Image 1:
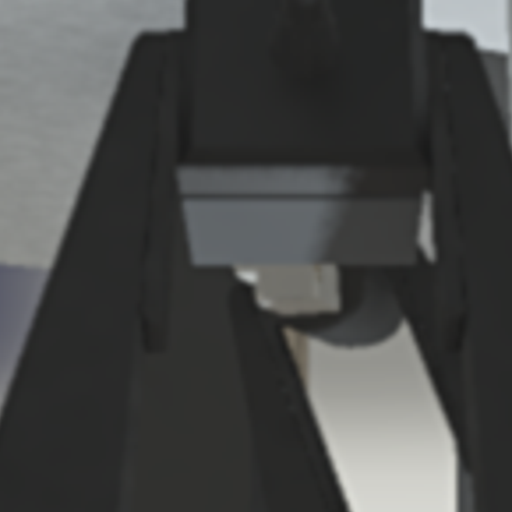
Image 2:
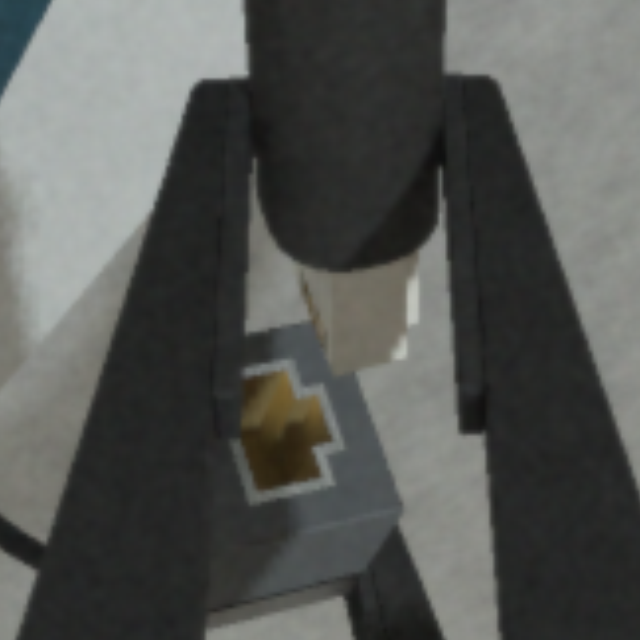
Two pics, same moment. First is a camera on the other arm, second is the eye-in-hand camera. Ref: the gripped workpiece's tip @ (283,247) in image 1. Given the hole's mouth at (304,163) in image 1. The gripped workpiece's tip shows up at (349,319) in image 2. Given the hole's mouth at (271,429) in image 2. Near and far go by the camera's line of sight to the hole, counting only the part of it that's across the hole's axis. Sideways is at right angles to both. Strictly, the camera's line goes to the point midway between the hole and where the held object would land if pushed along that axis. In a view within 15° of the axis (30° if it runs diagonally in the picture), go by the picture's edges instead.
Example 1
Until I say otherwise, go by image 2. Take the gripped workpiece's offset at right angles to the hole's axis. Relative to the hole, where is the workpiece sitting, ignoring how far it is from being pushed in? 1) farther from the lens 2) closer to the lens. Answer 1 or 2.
1
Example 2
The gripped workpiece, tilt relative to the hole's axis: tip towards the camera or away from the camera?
Towards
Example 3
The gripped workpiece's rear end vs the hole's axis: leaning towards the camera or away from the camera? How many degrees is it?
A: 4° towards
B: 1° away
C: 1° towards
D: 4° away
D
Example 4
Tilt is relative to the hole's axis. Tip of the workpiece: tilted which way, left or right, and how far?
18° to the right
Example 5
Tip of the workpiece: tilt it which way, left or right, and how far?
18° to the left
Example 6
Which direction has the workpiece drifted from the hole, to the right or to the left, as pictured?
It has drifted to the right.
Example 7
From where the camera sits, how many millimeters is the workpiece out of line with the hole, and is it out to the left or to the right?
1.9 mm, to the right
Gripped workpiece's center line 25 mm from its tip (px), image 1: (323,272)
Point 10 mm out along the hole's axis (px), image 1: (305,203)
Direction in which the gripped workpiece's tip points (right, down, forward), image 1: [-0.18, -0.25, -0.95]
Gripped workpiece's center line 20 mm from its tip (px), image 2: (346,162)
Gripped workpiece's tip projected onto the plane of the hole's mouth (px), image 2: (295,425)
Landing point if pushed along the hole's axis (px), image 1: (279,164)
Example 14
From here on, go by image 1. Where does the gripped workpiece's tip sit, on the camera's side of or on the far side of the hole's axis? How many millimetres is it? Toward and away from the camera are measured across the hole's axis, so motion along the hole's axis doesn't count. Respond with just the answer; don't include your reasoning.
0.1 mm to the camera's side
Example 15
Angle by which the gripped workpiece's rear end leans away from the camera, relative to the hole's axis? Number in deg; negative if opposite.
14
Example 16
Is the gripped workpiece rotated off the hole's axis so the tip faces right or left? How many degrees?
11° left
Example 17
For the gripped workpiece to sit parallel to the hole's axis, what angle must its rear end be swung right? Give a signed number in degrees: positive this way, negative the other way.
-11
